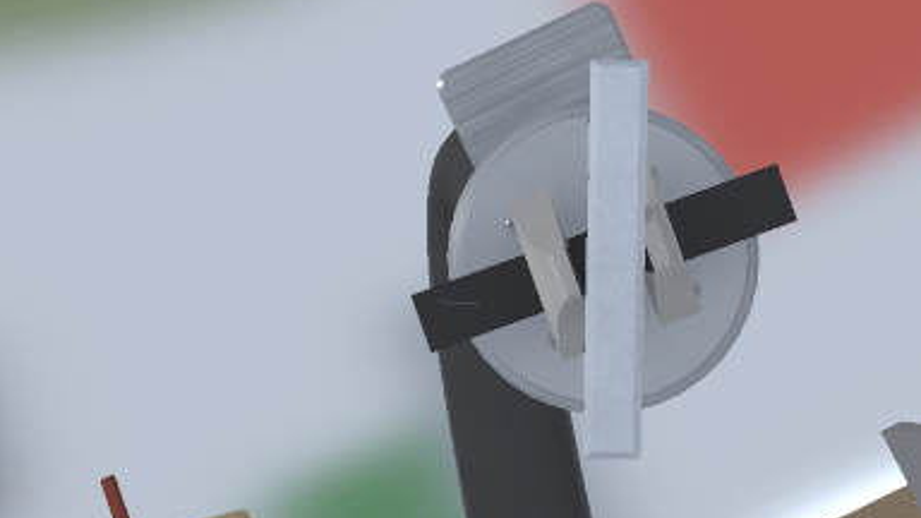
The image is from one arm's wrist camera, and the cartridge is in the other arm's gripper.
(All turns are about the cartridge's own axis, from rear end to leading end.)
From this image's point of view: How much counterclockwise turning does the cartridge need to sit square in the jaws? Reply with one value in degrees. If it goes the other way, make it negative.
21
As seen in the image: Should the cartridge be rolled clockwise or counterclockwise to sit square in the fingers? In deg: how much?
Counterclockwise, 21 degrees
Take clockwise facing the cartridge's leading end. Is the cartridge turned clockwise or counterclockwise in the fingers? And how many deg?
Clockwise, 21 degrees
